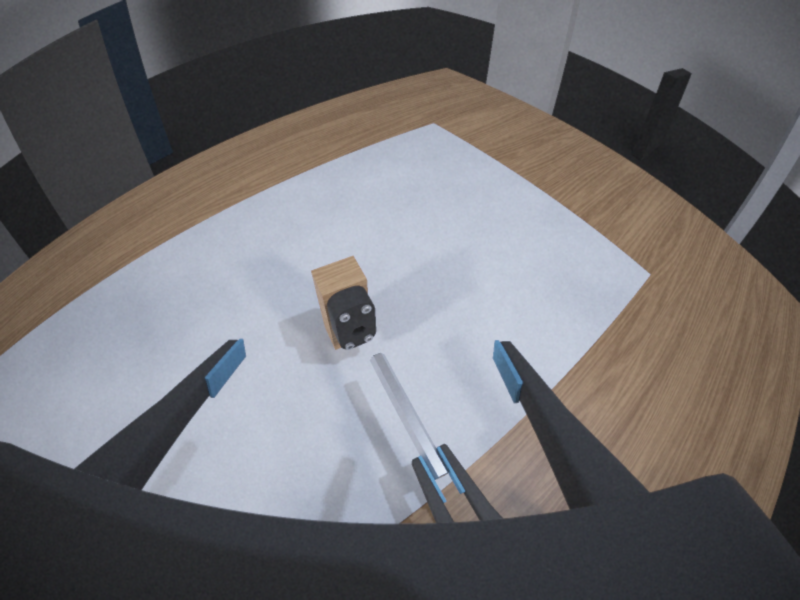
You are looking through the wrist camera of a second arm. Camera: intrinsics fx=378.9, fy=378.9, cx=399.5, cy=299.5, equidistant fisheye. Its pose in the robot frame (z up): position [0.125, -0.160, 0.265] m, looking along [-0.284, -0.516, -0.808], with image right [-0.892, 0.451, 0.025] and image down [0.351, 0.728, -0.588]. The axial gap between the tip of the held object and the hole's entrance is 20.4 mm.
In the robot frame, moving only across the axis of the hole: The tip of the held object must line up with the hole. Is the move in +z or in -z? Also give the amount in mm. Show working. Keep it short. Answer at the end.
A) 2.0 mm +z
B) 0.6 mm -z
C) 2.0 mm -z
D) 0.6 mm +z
Move right ≈ -2.2 mm, along [-0.98, 0.00, 0.19]
Move away from the camera ≈ 1.6 mm, along [-0.19, 0.00, -0.98]
z: -2.2 × 0.19 + 1.6 × -0.98 = -2.0 mm
So: C
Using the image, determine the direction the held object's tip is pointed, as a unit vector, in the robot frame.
[0.00, -1.00, 0.01]
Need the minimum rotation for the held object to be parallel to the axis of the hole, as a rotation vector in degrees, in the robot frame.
[1, 0, 0]
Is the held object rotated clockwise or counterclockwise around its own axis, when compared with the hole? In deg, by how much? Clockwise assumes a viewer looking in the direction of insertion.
Hard to tell from this view: somewhere between 18 deg clockwise and 11 deg counterclockwise. I'd look again from closer, or from another side.
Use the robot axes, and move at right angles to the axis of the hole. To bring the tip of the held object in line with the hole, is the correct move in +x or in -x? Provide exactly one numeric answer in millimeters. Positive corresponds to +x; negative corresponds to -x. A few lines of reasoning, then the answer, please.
Move right ≈ -2.2 mm, along [-0.98, 0.00, 0.19]
Move away from the camera ≈ 1.6 mm, along [-0.19, 0.00, -0.98]
x: -2.2 × -0.98 + 1.6 × -0.19 = 1.9 mm
So: 1.9
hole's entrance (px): [358, 331]
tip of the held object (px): [376, 356]
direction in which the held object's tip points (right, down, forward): [-0.45, -0.74, 0.50]
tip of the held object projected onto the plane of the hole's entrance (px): [361, 328]
